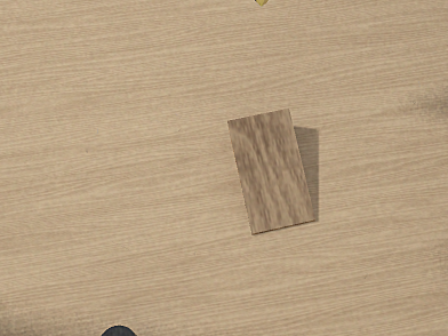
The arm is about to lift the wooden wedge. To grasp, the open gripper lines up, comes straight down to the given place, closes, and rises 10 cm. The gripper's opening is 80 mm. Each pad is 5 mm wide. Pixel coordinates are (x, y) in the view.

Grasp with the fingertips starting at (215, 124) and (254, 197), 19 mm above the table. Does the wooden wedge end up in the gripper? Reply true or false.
false
